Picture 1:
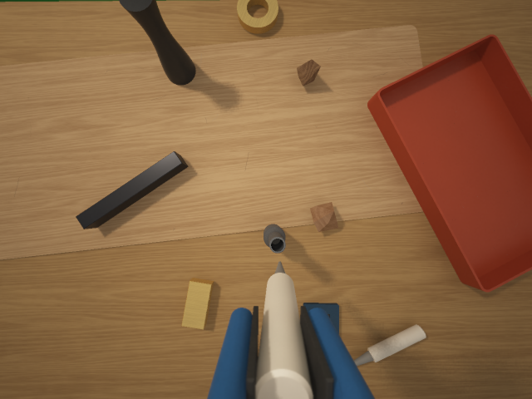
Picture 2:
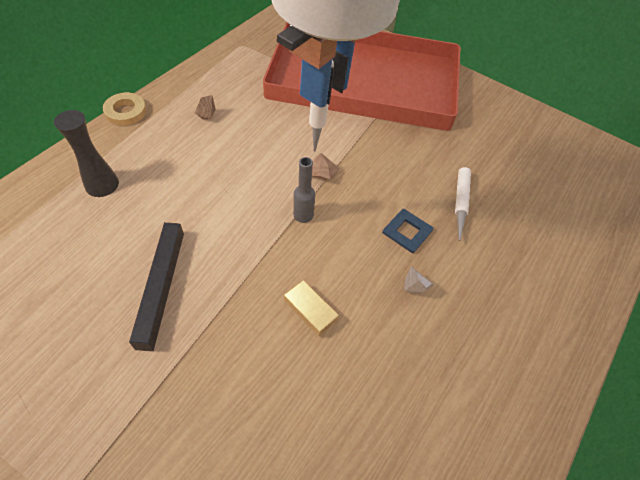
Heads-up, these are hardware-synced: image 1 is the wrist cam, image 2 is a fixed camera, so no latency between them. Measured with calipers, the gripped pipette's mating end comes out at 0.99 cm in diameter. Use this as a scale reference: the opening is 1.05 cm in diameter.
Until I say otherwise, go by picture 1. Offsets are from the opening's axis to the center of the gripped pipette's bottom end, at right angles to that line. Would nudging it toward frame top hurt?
No

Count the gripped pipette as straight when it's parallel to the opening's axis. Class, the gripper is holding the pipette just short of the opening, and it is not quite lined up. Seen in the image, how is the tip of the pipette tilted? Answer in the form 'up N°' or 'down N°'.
up 4.5°

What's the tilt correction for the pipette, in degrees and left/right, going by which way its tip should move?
3.8° left

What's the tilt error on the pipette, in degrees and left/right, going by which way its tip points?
3.8° right

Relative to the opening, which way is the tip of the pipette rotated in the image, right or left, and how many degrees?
Right, 3.8 degrees
